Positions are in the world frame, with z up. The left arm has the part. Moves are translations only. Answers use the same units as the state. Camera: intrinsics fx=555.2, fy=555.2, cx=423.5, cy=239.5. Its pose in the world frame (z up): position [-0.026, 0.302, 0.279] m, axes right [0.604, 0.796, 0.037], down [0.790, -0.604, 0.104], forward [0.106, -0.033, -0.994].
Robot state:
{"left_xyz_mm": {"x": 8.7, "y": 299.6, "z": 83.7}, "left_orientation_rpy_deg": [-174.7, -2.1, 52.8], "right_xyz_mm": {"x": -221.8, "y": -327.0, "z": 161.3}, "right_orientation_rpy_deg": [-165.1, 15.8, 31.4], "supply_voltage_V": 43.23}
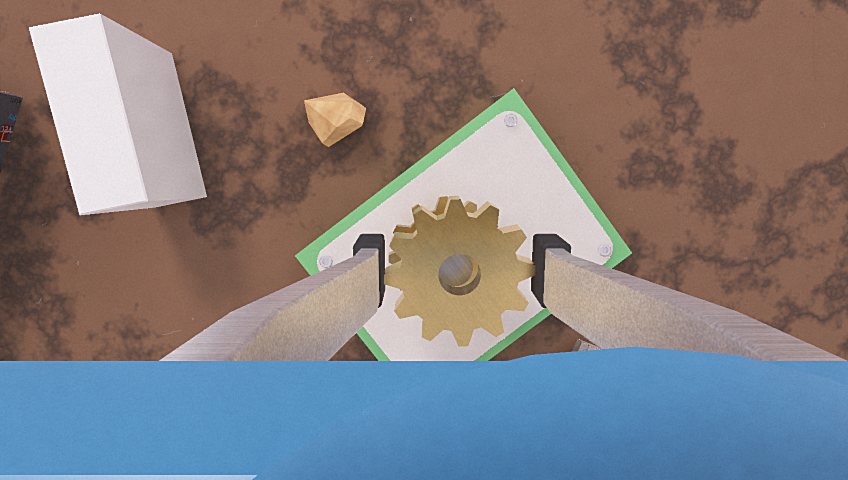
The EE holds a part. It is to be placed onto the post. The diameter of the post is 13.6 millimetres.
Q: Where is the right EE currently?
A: {"x": -221.8, "y": -327.0, "z": 161.3}
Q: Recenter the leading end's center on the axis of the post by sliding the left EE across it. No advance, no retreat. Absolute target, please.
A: {"x": 10.0, "y": 298.4, "z": 83.7}
